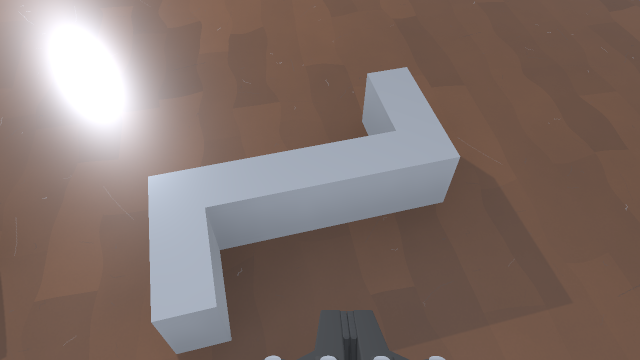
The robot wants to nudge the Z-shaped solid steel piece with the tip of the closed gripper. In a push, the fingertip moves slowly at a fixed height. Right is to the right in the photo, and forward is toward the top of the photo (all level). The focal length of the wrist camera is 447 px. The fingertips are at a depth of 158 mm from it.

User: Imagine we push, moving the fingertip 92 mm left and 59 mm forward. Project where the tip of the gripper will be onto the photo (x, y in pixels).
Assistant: (129, 192)

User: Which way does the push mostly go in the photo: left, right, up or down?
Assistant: left

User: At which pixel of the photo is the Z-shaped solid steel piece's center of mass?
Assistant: (307, 190)

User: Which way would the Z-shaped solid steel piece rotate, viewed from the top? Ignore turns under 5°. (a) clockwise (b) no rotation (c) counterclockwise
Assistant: a
